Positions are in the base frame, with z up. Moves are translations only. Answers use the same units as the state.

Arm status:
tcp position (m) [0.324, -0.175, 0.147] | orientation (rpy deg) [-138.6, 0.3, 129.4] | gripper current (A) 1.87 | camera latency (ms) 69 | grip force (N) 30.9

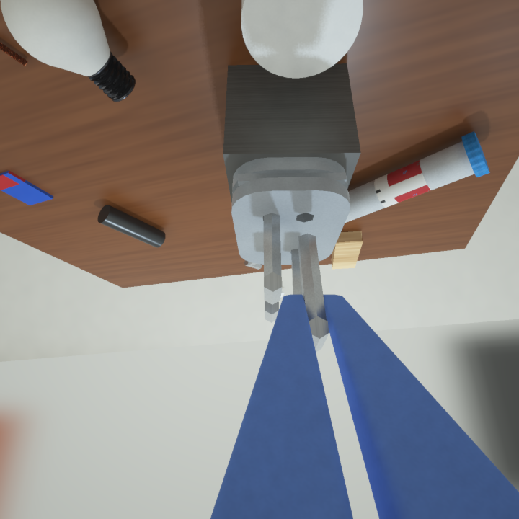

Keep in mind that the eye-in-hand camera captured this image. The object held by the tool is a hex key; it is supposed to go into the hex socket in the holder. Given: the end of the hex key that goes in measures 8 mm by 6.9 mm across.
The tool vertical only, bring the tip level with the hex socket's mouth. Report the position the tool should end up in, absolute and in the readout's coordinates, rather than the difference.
[0.324, -0.175, 0.137]
